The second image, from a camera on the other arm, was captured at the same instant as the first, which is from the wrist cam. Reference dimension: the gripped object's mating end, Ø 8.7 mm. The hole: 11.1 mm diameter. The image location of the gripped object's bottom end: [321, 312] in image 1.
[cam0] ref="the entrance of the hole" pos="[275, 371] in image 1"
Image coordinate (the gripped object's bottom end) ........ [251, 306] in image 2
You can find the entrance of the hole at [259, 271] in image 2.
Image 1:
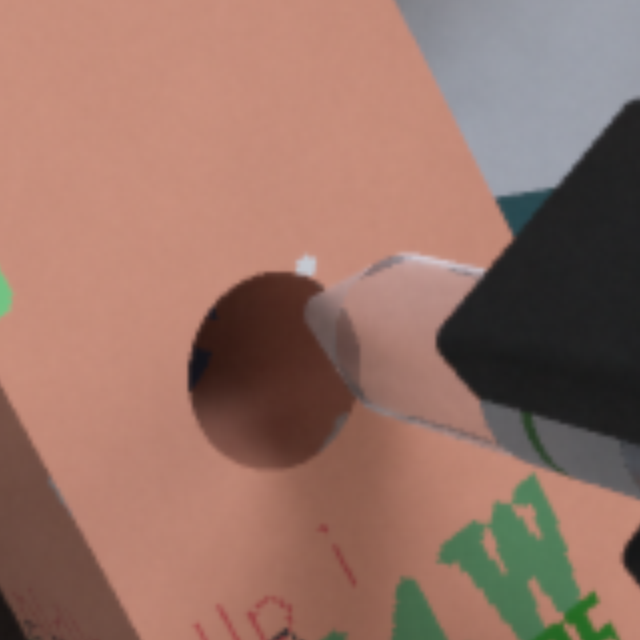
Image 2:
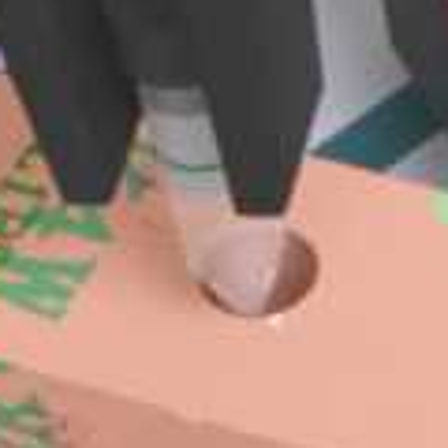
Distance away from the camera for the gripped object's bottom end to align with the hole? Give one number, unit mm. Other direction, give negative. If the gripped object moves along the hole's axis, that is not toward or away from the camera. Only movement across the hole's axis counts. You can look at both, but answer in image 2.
+4.0
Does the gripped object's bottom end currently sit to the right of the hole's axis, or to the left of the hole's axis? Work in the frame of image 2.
left
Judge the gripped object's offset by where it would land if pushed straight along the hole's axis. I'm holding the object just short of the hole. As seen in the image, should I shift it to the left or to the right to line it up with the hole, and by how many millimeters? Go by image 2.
To the right, 1.5 mm
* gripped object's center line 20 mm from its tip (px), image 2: [211, 157]
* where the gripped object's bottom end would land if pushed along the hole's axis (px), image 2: [251, 307]
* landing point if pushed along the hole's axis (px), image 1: [319, 312]
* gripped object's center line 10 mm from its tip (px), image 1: [430, 342]
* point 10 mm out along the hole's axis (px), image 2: [240, 199]
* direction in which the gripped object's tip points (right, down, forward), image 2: [0.04, 0.61, 0.79]
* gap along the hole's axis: 0.1 mm
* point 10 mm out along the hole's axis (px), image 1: [382, 405]
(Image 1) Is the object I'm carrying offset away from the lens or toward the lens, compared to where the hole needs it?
It's offset away from the lens.
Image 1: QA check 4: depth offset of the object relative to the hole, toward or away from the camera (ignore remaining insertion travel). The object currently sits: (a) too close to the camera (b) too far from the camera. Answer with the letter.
b
